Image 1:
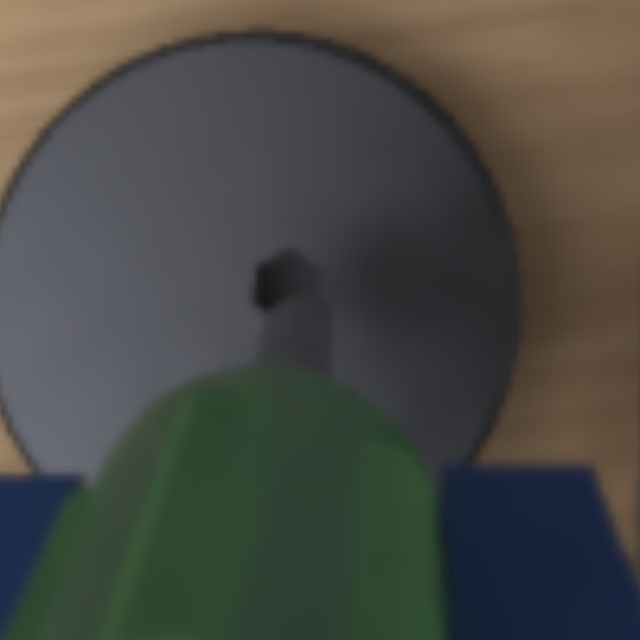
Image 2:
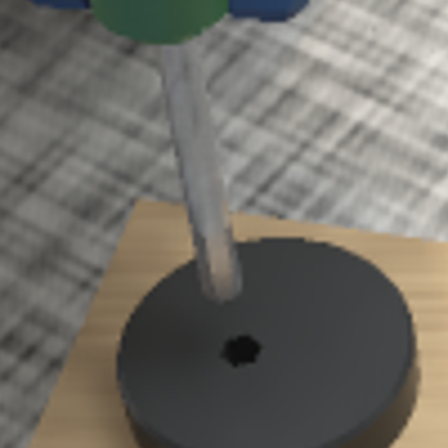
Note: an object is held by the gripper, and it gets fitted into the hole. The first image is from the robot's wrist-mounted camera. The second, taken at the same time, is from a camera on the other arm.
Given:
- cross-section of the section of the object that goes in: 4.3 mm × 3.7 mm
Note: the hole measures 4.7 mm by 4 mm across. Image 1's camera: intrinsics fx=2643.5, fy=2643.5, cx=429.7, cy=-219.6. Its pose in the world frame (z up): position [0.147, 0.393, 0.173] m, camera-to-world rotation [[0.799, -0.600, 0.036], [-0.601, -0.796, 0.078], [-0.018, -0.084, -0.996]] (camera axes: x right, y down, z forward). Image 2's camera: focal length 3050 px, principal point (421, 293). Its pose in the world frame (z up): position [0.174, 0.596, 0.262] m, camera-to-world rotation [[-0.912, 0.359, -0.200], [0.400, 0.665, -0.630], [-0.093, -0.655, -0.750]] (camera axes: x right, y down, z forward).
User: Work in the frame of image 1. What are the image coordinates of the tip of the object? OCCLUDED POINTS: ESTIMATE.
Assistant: (300, 328)
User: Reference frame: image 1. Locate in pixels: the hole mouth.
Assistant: (288, 287)
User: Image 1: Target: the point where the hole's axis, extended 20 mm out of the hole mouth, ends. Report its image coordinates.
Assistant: (260, 328)
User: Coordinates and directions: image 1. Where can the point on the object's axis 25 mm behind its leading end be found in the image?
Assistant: (279, 447)
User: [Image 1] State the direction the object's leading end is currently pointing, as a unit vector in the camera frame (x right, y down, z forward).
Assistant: [-0.01, -0.01, 1.00]
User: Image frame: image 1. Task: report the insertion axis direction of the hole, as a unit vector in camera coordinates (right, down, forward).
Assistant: [0.02, 0.08, 1.00]
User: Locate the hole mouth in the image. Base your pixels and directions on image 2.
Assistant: (241, 350)
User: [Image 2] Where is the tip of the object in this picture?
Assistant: (223, 291)
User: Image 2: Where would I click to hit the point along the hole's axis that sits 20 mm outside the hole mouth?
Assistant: (214, 225)
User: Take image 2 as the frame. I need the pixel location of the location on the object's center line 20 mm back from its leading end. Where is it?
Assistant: (195, 147)
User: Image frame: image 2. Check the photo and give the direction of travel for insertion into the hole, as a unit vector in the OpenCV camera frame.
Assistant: [0.09, 0.65, 0.75]
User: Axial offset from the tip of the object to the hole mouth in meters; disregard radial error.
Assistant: 0.0078 m
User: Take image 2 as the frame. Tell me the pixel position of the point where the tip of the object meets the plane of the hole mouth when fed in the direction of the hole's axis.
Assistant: (233, 338)
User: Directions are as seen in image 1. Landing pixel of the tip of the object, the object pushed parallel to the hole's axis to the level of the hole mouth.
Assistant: (309, 312)
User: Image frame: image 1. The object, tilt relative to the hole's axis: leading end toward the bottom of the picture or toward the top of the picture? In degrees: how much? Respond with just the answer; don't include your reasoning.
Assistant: 5.7 degrees up
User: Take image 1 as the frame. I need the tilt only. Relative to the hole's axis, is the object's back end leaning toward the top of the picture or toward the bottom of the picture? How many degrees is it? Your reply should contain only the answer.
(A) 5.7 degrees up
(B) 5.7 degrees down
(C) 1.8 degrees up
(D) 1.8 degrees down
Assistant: B
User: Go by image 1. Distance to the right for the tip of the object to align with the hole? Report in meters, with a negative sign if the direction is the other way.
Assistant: -0.0013
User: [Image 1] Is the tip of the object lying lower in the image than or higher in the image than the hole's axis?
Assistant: Lower
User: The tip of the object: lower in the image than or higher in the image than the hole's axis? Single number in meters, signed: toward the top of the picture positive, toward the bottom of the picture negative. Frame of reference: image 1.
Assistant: -0.0015
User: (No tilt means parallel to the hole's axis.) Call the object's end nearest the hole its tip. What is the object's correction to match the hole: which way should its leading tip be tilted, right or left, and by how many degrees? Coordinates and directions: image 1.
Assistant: Right, 1.6 degrees
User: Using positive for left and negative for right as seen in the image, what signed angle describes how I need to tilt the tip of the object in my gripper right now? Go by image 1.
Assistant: -1.6°
